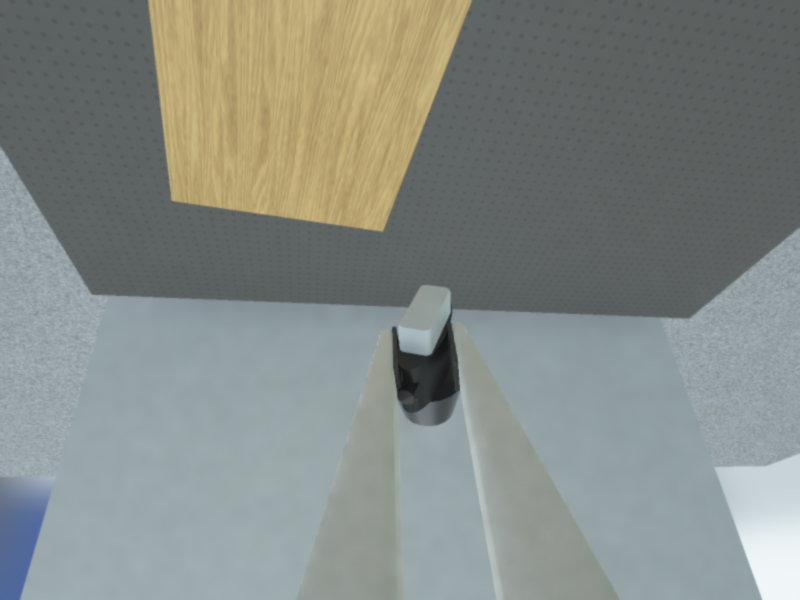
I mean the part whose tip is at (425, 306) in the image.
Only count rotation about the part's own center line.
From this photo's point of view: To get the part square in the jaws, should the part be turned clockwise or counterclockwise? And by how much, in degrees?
21° counterclockwise
